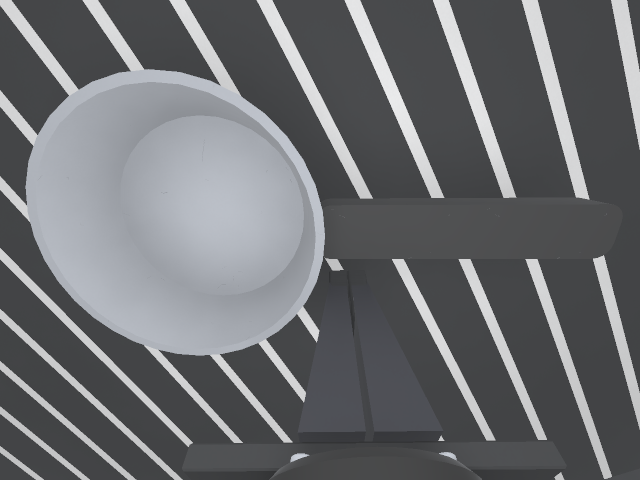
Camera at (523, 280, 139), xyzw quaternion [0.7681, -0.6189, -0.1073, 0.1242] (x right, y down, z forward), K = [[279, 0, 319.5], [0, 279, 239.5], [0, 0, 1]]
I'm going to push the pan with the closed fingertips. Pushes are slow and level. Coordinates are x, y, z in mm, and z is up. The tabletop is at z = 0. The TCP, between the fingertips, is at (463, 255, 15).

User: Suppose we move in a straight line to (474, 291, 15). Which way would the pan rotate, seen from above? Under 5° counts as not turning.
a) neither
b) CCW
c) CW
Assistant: a

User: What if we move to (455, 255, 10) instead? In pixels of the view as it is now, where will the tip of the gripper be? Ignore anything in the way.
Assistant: (342, 291)

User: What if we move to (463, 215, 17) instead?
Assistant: (425, 299)

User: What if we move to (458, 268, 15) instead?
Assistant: (319, 286)
